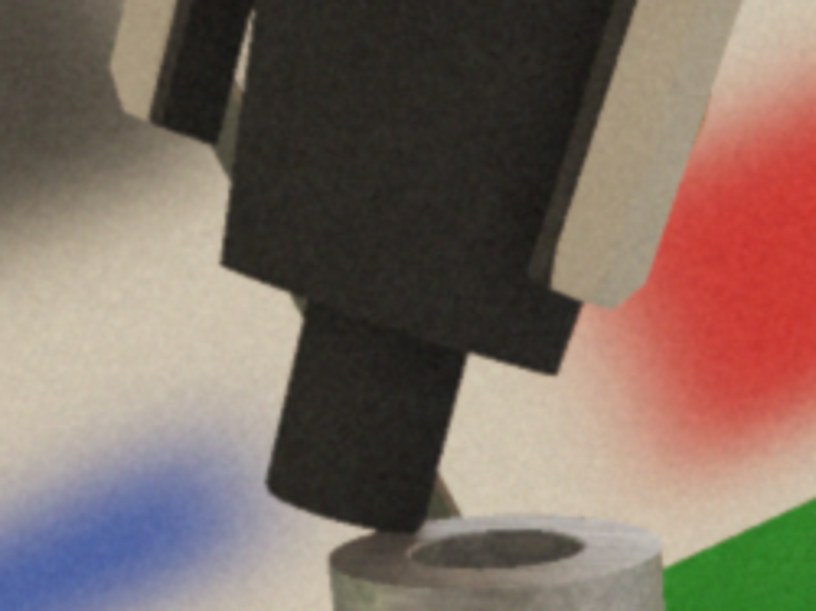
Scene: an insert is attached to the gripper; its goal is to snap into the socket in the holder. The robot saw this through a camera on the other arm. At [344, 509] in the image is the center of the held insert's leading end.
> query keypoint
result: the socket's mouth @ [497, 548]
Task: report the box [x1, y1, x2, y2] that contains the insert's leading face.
[267, 485, 418, 534]
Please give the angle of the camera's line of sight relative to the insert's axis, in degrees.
80
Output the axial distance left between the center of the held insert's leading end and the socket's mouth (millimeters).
1.6
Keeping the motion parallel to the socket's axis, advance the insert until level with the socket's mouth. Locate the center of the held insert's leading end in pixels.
[347, 535]
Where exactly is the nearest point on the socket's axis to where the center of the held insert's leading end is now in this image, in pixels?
[495, 521]
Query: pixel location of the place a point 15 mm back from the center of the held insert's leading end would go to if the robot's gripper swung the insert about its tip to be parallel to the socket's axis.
[314, 243]
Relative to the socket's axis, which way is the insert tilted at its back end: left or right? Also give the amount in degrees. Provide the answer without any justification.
19 degrees right
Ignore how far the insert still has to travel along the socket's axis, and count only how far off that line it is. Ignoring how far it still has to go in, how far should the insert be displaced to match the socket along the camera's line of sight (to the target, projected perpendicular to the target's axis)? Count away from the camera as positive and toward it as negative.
-5.8 mm
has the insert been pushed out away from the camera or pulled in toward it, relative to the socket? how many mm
pushed out away from the camera, 5.8 mm
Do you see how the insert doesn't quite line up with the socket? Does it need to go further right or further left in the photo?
It needs to go further right.
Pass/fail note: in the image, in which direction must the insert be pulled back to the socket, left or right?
Right
